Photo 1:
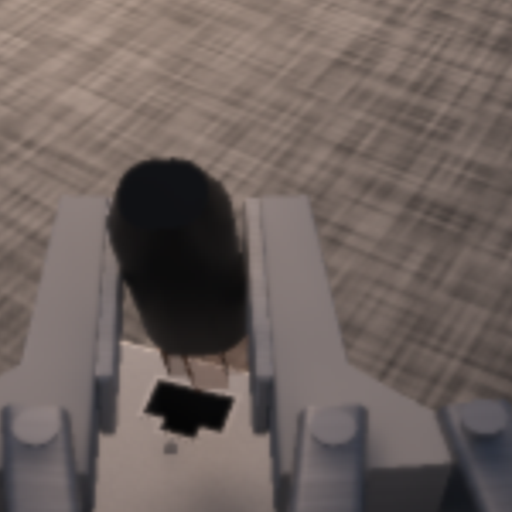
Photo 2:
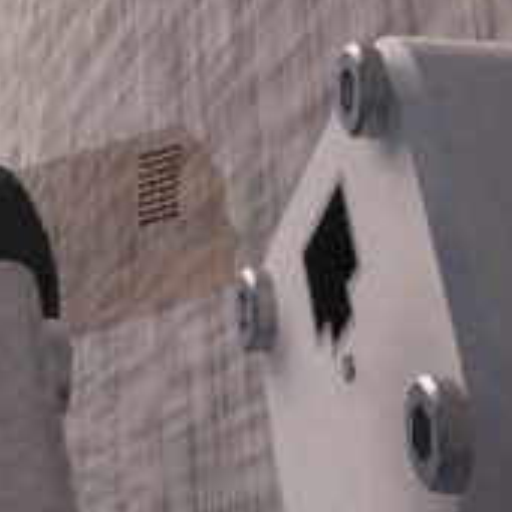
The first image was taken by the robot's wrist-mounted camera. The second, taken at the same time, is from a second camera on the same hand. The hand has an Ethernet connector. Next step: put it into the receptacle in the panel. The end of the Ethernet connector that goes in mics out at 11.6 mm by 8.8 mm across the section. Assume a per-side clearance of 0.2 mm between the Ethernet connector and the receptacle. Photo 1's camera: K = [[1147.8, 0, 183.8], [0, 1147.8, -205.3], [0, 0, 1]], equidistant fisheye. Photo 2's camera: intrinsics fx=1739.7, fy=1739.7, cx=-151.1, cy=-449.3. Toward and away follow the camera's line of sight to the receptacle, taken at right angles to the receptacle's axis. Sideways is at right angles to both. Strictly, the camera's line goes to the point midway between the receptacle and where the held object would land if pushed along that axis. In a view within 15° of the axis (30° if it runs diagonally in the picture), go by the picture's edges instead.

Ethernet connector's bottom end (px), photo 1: (210, 354)
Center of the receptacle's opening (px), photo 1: (189, 405)
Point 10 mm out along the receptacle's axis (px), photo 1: (189, 364)
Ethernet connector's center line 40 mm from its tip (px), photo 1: (172, 228)
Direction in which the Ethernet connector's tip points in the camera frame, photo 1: [0.13, 0.76, 0.64]
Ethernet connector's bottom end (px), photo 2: (203, 207)
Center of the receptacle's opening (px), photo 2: (329, 259)
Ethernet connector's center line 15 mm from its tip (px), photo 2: (28, 258)
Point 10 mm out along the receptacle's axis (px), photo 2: (204, 251)
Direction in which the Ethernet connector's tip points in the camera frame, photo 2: [0.95, -0.16, 0.26]
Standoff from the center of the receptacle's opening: 10.2 mm
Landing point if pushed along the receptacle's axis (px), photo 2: (331, 215)
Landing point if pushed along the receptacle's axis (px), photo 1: (209, 397)
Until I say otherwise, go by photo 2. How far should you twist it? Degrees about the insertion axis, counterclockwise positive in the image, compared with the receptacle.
-18
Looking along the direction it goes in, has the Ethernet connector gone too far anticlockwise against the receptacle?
Yes
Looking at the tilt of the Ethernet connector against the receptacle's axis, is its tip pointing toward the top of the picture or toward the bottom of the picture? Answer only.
Up
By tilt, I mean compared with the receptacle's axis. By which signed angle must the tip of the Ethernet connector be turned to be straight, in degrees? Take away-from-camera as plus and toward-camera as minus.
-8°
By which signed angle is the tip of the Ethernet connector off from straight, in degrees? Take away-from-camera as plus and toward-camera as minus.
+8°
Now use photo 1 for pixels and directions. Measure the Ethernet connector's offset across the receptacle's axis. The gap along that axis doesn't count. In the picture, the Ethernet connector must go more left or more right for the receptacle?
More left
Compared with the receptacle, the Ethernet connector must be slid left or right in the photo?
Left
